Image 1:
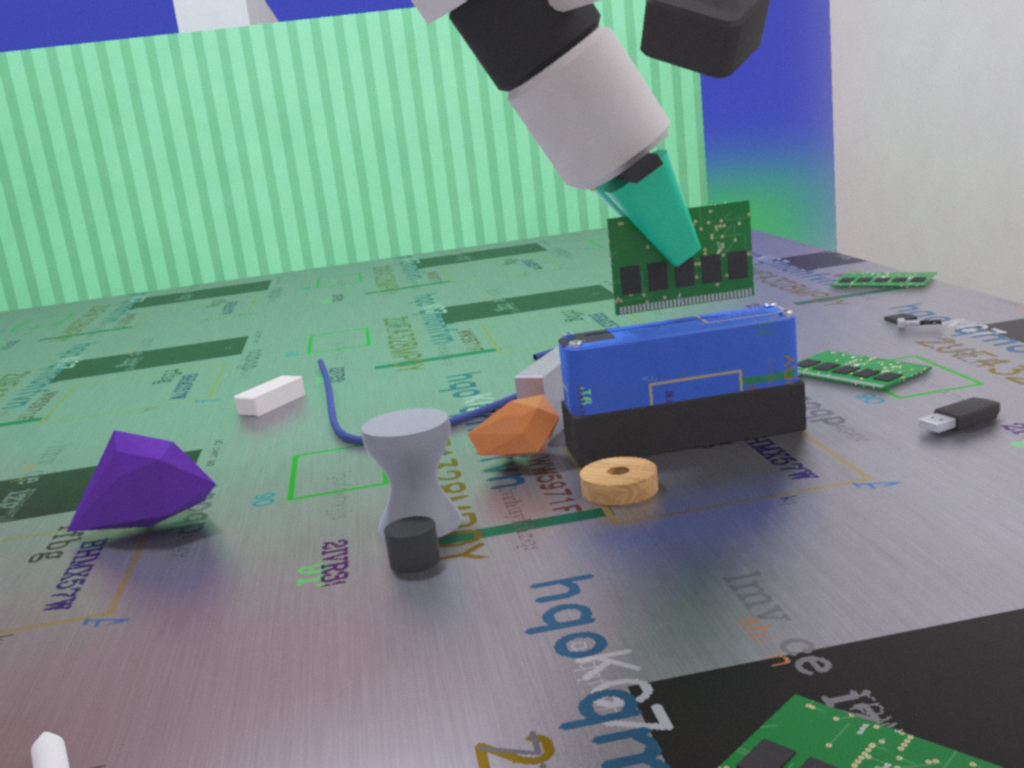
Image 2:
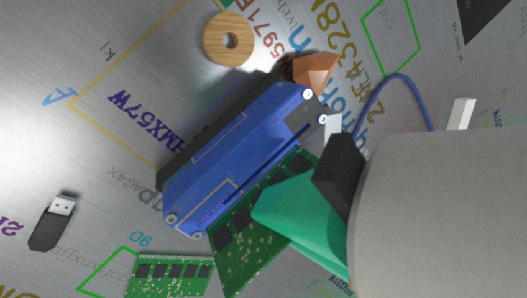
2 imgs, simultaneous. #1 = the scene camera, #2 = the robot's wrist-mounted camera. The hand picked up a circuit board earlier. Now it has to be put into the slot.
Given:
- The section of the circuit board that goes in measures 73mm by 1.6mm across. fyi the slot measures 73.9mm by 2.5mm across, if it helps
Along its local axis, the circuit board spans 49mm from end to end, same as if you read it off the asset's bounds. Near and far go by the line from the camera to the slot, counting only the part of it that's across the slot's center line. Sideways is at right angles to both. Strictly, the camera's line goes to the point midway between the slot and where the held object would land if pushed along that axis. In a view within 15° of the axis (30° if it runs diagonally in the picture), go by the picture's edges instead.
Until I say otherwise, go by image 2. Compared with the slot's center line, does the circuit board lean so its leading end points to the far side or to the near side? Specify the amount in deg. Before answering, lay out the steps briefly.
Leading end at [252, 185]
30 mm back along its center line: [272, 214]
If it were straight, that would be at [272, 214]
The difference has a component of 0.0 px to the near side
At about 1.53 px/mm, that's 0.0 / 1.53 = 0.0 mm
Its back end leans asin(0.0 / 30) = 0° that way
So: 0°
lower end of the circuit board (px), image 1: [685, 305]
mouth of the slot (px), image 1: [655, 325]
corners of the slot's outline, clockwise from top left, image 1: [586, 334], [723, 314], [724, 315], [587, 335]
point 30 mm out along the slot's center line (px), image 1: [651, 267]
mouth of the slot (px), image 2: [267, 163]
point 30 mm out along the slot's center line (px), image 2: [289, 186]
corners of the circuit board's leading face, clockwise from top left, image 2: [207, 226], [294, 145], [295, 146], [209, 227]
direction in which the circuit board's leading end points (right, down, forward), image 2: [-0.38, -0.34, 0.86]
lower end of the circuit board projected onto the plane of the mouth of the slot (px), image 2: [247, 179]
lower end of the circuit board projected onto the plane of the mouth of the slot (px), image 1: [686, 321]
